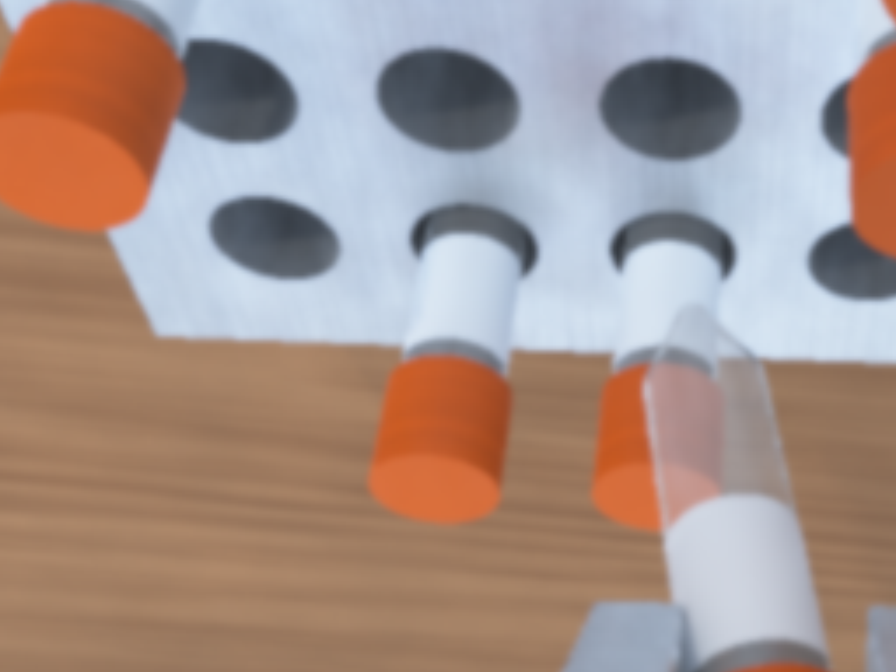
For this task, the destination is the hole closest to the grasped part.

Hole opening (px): (670, 110)
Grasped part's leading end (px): (691, 313)
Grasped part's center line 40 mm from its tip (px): (752, 645)
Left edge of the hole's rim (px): (599, 105)
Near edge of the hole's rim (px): (673, 57)
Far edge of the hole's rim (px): (668, 160)
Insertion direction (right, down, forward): [0.02, -0.82, 0.58]
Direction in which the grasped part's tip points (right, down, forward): [-0.15, -0.69, 0.71]
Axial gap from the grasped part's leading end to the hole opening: 24.3 mm
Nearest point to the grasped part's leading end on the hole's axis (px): (657, 292)
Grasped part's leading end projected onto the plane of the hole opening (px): (701, 133)
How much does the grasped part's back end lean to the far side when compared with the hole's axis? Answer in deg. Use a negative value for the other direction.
-12
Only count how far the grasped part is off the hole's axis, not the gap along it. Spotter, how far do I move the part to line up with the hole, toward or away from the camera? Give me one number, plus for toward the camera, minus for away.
+3.0 mm
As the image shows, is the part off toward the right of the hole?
Yes
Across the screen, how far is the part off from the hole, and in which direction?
3.4 mm to the right
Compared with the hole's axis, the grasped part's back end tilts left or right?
Right
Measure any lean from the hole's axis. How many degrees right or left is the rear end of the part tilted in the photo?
9° right.
